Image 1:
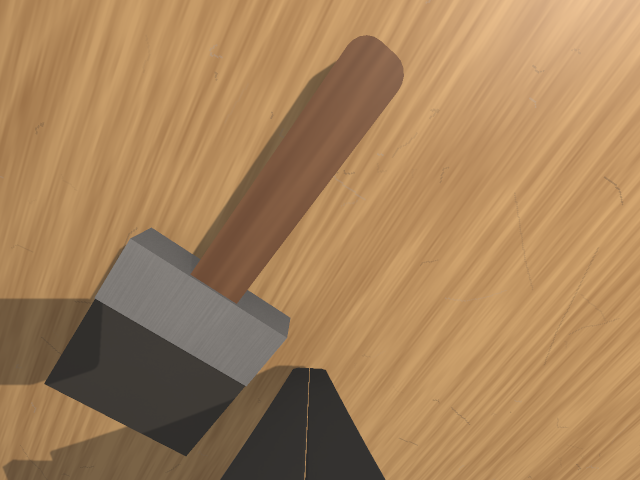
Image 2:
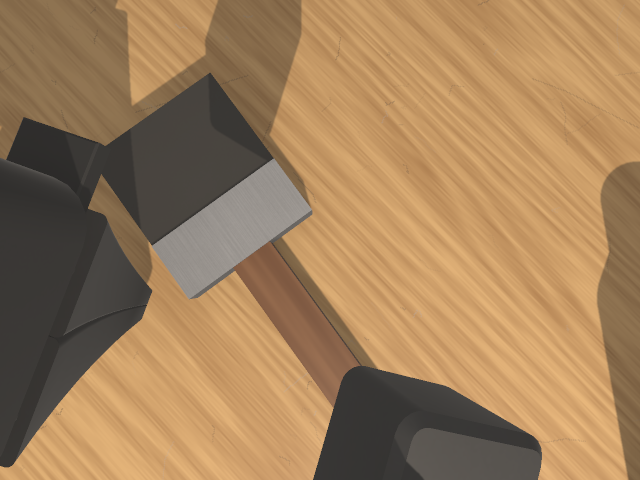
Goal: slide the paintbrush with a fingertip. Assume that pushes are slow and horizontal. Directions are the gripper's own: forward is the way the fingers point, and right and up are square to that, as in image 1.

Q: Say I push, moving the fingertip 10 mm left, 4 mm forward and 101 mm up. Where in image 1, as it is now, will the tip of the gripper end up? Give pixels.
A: (286, 77)

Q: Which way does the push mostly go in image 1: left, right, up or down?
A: up

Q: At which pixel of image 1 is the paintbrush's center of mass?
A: (205, 300)

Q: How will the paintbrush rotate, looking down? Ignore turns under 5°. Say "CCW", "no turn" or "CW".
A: CCW
